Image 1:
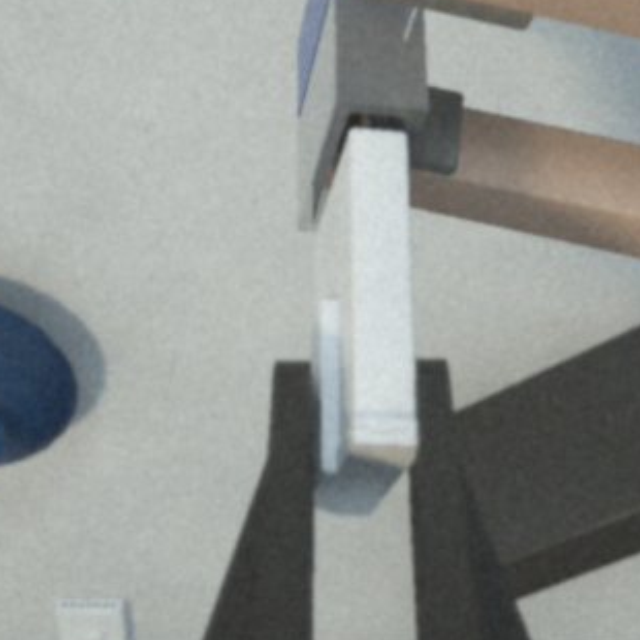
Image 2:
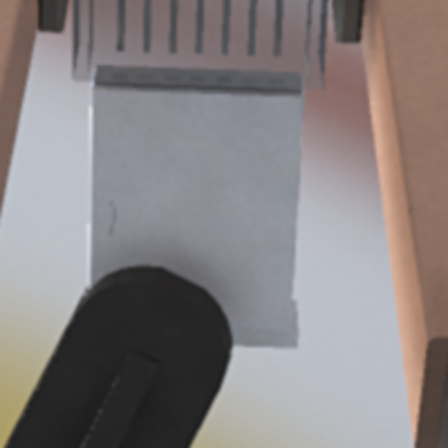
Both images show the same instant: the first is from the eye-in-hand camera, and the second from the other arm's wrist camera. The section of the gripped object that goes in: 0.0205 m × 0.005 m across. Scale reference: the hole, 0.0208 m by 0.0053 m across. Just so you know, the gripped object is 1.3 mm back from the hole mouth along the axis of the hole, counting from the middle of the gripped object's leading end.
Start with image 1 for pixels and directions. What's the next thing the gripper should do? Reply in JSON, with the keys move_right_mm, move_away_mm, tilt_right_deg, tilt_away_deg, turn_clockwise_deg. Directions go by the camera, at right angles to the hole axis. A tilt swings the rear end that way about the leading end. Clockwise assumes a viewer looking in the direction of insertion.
{"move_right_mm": 0.0, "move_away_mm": 0.0, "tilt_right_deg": 0, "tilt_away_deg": 0, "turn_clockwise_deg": 0}
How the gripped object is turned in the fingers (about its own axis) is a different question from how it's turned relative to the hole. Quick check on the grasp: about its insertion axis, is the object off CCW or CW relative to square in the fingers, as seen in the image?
CW
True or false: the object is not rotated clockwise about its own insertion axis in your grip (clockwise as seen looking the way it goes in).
False
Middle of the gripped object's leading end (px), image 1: [357, 187]
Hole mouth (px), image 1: [357, 175]
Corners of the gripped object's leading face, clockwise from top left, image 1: [350, 125], [407, 131], [362, 239], [314, 236]
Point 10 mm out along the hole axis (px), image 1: [358, 272]
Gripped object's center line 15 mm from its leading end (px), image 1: [359, 336]
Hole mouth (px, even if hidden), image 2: [198, 66]
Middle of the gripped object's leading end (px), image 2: [197, 78]
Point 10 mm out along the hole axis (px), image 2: [195, 158]
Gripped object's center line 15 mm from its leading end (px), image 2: [193, 213]
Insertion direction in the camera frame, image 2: [0.03, -0.94, -0.34]
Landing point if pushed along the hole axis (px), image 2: [198, 66]
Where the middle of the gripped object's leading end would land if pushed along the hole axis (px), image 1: [357, 175]
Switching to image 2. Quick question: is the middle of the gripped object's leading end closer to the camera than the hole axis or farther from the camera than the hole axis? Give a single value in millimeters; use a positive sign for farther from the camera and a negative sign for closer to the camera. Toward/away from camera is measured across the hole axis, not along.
0.0
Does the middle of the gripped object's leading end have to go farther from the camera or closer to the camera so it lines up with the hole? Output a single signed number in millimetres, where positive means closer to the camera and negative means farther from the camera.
0.0
